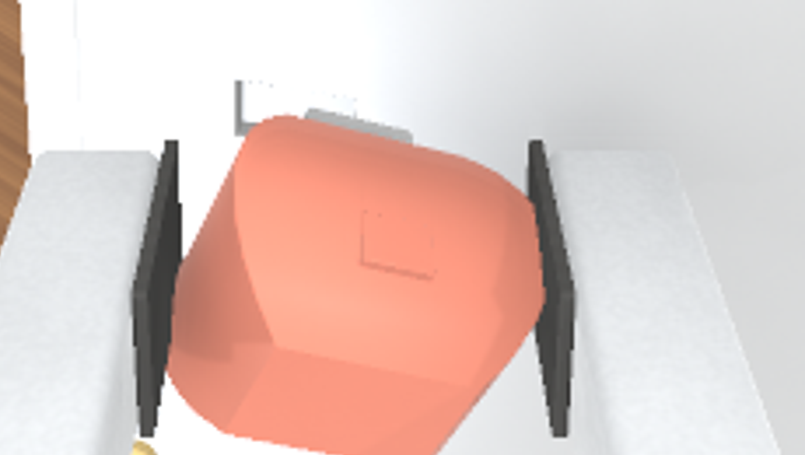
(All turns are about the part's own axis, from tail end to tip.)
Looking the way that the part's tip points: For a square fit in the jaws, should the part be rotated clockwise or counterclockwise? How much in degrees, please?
Counterclockwise, 20°
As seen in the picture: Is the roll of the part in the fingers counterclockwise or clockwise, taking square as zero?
Clockwise
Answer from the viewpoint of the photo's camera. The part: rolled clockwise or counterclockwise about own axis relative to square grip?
Clockwise
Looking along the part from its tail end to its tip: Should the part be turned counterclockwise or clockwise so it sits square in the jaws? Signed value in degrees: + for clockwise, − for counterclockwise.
-20
